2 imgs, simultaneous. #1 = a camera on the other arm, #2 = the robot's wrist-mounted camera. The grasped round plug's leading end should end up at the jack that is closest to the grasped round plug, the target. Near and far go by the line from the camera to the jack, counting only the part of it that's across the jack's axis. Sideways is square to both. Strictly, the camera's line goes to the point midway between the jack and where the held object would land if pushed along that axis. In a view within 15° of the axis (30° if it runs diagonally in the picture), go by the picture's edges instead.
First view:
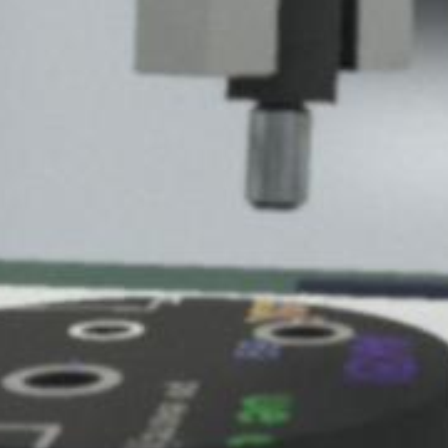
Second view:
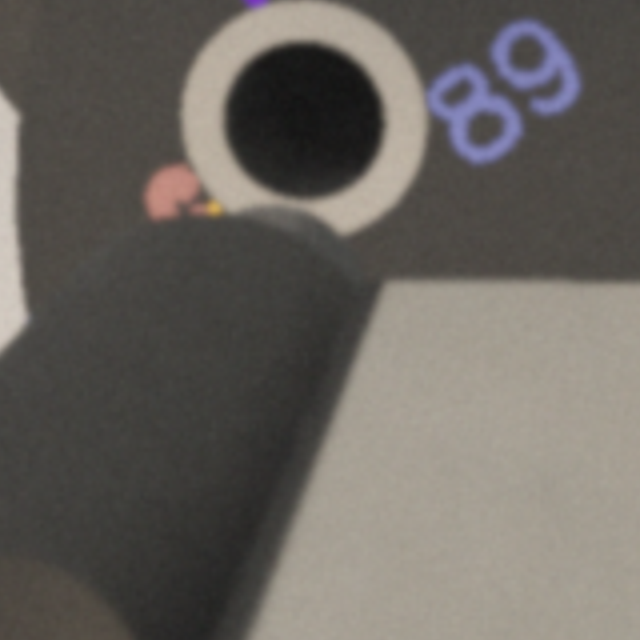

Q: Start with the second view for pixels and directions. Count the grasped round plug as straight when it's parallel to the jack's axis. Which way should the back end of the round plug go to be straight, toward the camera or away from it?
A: Toward the camera, by 3°.

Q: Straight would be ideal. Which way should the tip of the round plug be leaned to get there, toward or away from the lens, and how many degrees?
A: Away from the lens, 3°

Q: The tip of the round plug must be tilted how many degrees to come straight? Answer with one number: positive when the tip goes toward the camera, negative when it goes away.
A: -3°

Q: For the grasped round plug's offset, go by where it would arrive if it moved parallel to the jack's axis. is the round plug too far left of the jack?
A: no

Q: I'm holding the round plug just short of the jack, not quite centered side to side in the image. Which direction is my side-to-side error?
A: Rightward.

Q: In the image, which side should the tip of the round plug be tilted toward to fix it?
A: Left

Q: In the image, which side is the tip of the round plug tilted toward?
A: Right

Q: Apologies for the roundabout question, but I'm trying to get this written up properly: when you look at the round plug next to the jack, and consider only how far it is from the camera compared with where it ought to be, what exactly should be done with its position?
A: Move it closer to the camera
